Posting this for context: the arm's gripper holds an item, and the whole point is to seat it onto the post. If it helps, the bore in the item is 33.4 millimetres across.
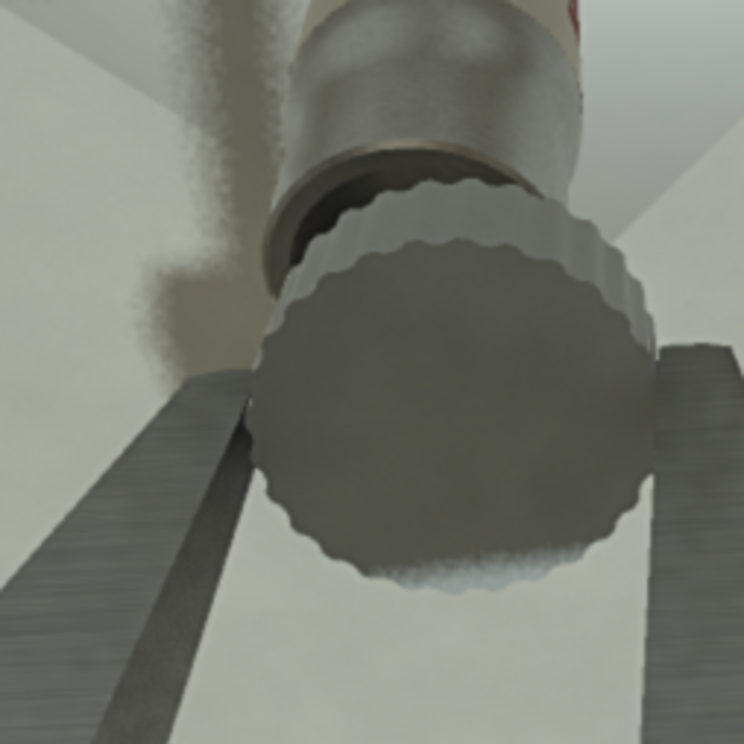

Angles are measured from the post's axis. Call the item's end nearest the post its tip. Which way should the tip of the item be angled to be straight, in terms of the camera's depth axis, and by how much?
Toward the camera, 11°

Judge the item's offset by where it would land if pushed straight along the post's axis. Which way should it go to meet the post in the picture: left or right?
Left

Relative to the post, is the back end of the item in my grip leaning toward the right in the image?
No

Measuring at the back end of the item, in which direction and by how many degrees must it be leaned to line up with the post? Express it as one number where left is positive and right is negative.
-2°

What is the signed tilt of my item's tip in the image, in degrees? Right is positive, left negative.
2°
